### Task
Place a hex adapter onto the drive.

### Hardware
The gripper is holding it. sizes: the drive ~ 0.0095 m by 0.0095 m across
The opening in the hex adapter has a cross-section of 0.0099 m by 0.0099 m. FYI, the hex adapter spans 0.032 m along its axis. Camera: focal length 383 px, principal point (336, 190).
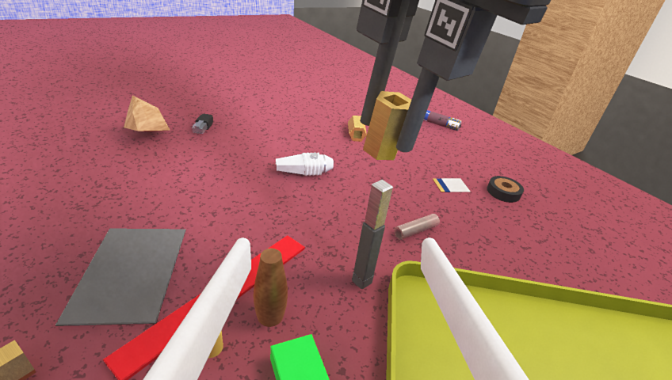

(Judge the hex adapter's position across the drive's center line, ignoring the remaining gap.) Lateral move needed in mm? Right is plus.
5.2 mm
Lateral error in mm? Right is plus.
-5.2 mm
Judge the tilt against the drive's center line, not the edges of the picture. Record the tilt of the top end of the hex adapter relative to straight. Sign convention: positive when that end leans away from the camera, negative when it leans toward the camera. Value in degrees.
-4°
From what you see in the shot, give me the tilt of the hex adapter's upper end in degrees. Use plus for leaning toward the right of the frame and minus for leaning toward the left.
5°
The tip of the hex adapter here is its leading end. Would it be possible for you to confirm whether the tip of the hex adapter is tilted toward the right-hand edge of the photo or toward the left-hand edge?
It is tilted toward the left-hand edge.
